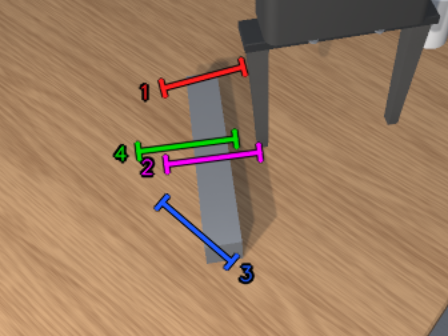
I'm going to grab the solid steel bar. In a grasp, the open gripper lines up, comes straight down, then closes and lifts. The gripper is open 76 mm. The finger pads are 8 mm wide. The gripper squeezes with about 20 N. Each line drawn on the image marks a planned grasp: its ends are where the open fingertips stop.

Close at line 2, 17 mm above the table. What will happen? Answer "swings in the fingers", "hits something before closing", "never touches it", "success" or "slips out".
success
